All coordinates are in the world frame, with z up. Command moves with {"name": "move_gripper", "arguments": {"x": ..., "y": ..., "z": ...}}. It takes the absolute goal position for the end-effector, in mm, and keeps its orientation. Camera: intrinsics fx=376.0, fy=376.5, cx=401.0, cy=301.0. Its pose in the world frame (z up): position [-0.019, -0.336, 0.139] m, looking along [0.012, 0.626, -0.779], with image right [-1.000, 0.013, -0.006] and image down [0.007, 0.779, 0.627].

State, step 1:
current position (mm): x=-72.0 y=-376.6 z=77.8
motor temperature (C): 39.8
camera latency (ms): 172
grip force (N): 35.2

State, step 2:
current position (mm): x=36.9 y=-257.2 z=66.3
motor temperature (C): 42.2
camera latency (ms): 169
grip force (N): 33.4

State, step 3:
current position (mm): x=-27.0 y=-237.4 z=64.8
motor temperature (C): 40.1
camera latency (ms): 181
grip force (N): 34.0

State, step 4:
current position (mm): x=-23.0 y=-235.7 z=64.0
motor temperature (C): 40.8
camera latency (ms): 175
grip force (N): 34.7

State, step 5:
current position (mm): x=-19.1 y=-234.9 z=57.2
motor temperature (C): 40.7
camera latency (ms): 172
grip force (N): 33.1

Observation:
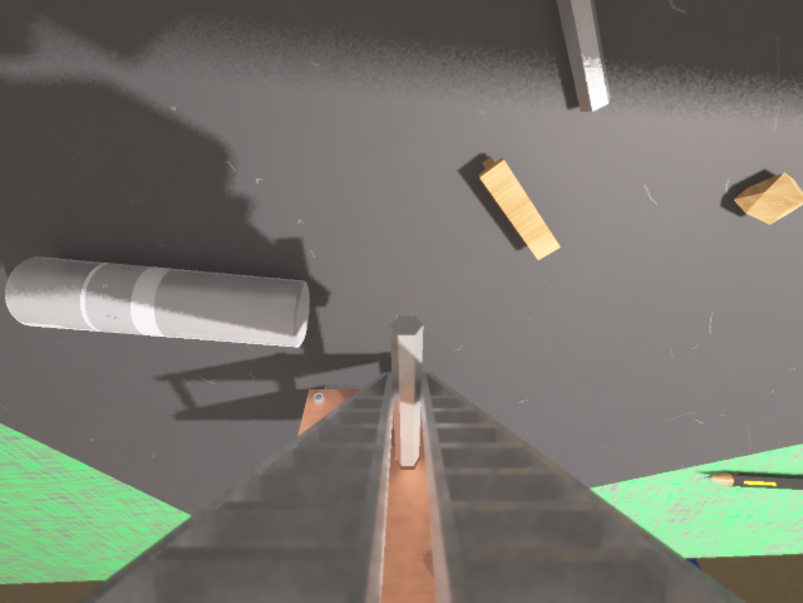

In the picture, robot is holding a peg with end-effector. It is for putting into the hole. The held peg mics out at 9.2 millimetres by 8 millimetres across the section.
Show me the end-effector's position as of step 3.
x=-27.0 y=-237.4 z=64.8
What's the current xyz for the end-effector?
x=-19.1 y=-234.9 z=57.2
